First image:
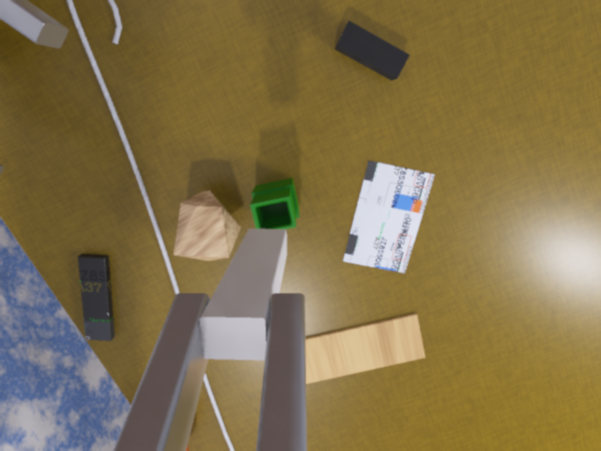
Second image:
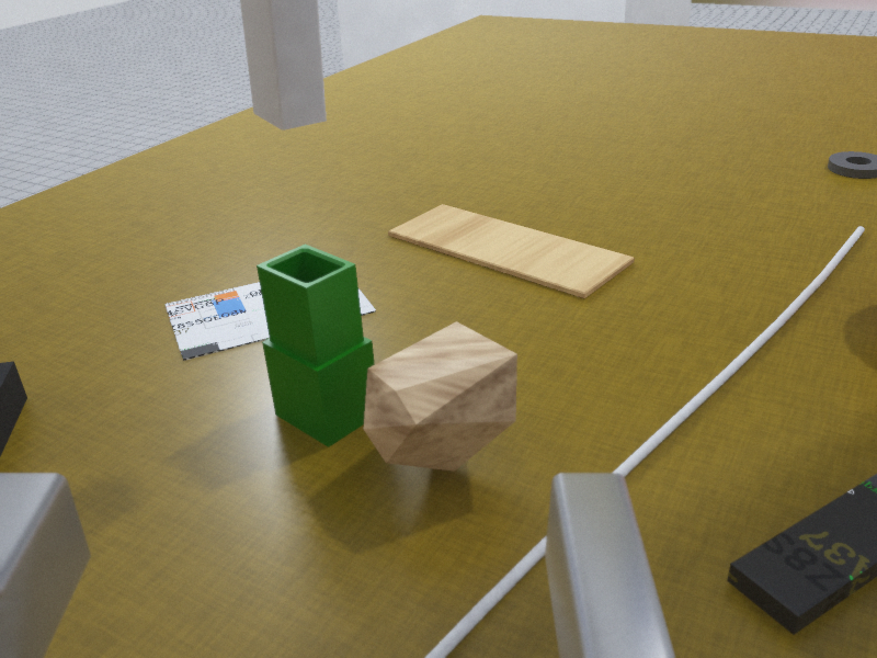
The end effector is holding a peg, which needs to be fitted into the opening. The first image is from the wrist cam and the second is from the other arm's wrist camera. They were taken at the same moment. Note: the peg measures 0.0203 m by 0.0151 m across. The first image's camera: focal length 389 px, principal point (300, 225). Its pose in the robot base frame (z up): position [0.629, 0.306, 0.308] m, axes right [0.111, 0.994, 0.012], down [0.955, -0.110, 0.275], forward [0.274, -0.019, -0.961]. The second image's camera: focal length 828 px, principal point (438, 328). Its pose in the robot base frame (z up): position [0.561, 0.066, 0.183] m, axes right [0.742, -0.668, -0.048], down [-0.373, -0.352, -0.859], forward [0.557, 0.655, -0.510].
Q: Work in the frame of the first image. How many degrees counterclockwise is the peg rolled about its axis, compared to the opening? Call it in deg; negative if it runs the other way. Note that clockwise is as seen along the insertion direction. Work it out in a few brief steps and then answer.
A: Across its tip, its midline runs from (248, 242) to (286, 242)
Matched to the opening, that would run from (249, 246) to (286, 239)
So it's rolled about 12° clockwise
Answer: -12

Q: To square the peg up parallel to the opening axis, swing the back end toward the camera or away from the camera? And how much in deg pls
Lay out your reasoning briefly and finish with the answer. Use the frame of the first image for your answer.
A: Tip at (267, 242)
50 mm back along its center line: (252, 284)
If it were straight, that would be at (259, 281)
The difference has a component of 3.9 px away from the camera
At about 2.27 px/mm, that's 3.9 / 2.27 = 1.7 mm
Its back end leans asin(1.7 / 50) = 2° that way, so its tip points toward the camera
Answer: Toward, 2 degrees

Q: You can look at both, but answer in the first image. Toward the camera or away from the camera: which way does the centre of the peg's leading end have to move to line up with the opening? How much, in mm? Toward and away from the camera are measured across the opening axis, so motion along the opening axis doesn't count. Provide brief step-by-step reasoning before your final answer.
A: The first image: tip at (267, 242), opening at (273, 216)
The second image: tip at (289, 116), opening at (305, 264)
Let g be the gap along the axis, d the offset away from the first image's camera, and s the offset to the right in the first image
s ≈ 0.0 mm
In the first image it looks 14.4 mm out along the axis: 0.26 g + 0.97 d = 14.4
In the second image it looks 45.1 mm out along the axis: 0.9 g + 0.08 d + 0.42 s = 45.1
Solving: g = 50.0 mm, d = 1.4 mm
Answer: Toward, 1.4 mm

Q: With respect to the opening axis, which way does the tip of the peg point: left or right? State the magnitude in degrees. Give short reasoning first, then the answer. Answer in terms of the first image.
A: Tip at (267, 242)
50 mm back along its center line: (252, 284)
If it were straight, that would be at (259, 281)
The difference has a component of 5.5 px left
At about 2.47 px/mm, that's 5.5 / 2.47 = 2.2 mm
Its back end leans asin(2.2 / 50) = 3° that way, so its tip points right
Answer: Right, 3 degrees
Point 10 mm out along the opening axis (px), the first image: (272, 220)
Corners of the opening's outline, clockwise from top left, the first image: (254, 207), (286, 201), (291, 224), (260, 230)
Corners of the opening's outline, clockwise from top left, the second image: (267, 264), (304, 248), (344, 264), (307, 282)
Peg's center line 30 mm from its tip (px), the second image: (279, 13)
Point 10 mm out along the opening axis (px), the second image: (301, 237)
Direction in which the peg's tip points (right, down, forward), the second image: [0.00, 0.85, 0.53]
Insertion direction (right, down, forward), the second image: [0.05, 0.86, 0.51]
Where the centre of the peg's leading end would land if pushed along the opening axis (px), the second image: (310, 263)
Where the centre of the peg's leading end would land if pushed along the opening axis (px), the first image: (272, 218)
